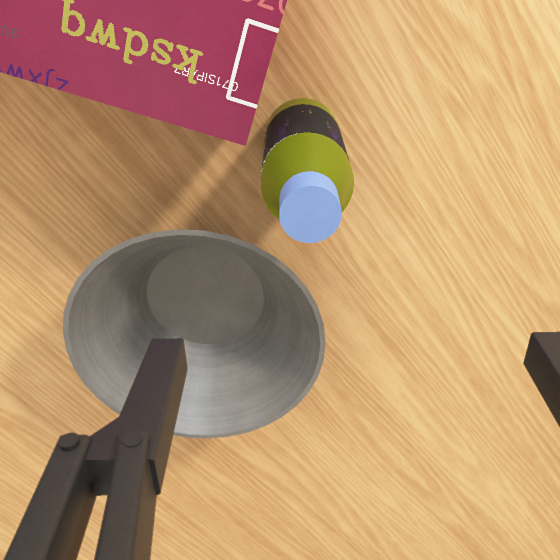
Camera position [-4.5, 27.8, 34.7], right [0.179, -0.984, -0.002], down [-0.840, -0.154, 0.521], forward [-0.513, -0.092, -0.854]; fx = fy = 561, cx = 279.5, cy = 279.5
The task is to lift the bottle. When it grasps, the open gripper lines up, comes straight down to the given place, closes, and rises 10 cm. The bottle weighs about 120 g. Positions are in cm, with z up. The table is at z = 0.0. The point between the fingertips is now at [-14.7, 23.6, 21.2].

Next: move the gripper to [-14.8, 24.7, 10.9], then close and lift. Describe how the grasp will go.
It's held firmly, and lifts cleanly.

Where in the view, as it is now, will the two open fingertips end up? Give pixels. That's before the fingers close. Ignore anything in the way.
[193, 210] and [419, 205]

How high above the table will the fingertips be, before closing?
10.9 cm
